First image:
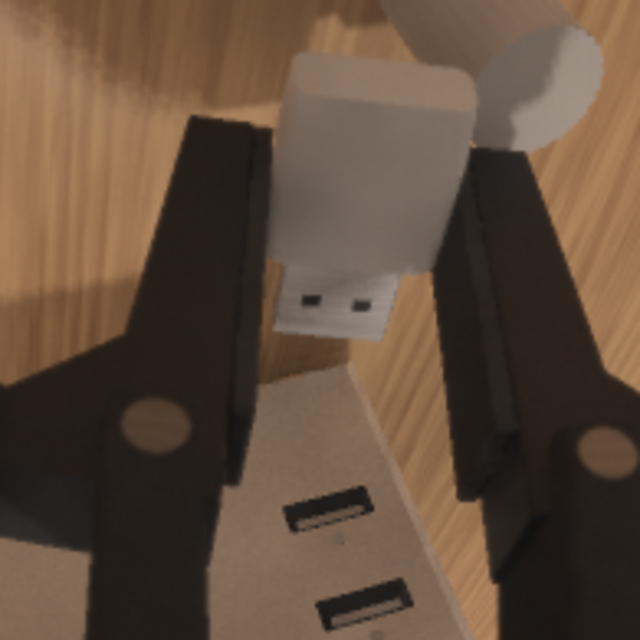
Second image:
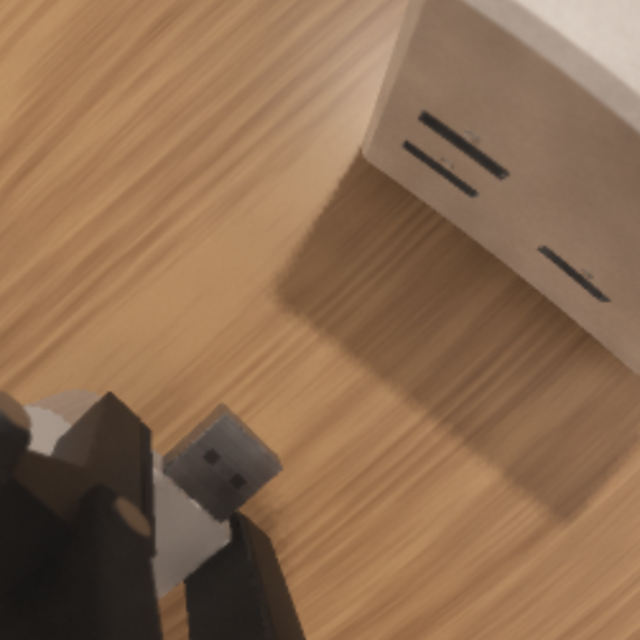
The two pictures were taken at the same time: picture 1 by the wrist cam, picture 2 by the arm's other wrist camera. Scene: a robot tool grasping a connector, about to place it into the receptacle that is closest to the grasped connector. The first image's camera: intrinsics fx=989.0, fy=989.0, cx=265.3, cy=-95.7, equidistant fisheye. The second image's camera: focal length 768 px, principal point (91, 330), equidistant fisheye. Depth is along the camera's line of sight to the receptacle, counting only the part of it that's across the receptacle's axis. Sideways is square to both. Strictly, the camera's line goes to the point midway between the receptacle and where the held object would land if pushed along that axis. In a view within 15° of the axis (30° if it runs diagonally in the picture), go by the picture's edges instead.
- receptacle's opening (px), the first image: (328, 509)
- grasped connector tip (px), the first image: (327, 322)
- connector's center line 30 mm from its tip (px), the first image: (379, 105)
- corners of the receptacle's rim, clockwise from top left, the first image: (281, 506), (364, 484), (375, 511), (290, 534)
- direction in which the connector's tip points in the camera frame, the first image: [-0.12, 0.90, 0.41]
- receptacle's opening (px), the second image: (440, 169)
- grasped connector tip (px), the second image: (253, 435)
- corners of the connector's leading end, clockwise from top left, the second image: (222, 400), (278, 456), (284, 469), (225, 412)
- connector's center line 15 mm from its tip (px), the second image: (175, 505)
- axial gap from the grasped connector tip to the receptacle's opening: 44.4 mm
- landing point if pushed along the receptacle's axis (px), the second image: (441, 170)
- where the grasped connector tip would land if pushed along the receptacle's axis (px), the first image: (327, 509)
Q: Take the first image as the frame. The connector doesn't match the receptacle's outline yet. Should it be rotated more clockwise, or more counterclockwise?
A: It should be rotated more counterclockwise.
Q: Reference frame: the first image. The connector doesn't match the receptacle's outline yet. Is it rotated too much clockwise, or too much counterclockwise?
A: It's rotated too much clockwise.
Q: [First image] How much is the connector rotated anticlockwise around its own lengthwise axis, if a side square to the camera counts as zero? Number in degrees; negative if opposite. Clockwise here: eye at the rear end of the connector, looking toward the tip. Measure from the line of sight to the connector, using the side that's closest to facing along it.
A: 10.6
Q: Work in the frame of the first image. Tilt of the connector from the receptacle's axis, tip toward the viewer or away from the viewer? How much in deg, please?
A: toward, 3.1°
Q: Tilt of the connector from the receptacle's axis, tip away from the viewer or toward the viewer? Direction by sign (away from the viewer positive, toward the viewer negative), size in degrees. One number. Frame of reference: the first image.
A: -3.1
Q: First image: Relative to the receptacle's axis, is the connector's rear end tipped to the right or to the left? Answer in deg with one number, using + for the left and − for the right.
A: -9.5
